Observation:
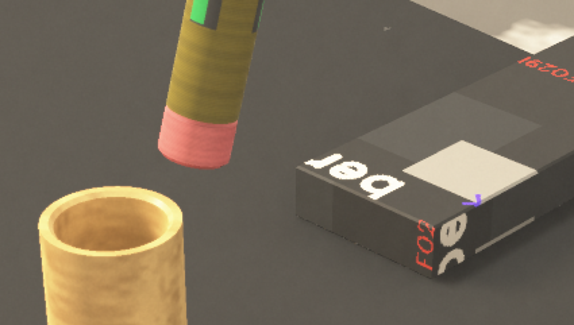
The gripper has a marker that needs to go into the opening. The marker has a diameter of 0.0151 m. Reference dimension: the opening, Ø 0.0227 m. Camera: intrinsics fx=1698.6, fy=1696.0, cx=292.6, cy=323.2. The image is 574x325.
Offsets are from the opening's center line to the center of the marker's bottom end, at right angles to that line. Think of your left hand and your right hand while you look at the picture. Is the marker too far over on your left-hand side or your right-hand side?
It's too far over on the right-hand side.

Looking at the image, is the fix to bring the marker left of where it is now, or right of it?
The fix is to bring it left.

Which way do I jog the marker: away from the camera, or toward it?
toward

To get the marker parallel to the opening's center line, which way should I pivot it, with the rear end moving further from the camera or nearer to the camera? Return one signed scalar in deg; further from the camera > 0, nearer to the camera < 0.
-6

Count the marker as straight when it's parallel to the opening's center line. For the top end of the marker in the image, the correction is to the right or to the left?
left

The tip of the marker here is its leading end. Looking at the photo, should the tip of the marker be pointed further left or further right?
It should be pointed further right.
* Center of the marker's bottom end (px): (192, 156)
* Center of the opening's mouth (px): (110, 220)
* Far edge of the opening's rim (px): (110, 192)
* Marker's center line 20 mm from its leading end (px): (211, 65)
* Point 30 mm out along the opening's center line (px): (101, 79)
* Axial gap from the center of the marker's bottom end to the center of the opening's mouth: 1.8 mm
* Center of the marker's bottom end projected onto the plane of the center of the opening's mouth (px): (193, 164)
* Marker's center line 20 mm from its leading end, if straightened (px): (189, 68)
